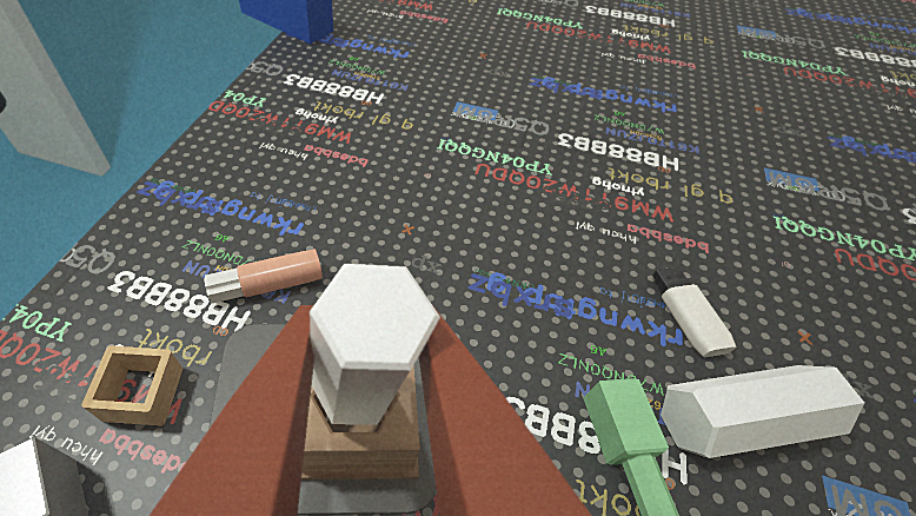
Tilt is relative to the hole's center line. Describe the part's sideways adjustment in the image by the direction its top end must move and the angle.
Left, 5.1°
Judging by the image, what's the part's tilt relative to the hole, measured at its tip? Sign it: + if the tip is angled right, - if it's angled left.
-5.1°
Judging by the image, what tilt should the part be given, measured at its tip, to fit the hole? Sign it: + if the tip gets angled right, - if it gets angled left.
5.1°
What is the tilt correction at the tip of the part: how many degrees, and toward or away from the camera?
8.8° toward the camera
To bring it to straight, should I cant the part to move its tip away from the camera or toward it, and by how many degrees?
Tip toward the camera, 8.8°
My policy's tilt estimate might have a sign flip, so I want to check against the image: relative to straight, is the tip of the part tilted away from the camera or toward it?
The tip is tilted away from the camera.
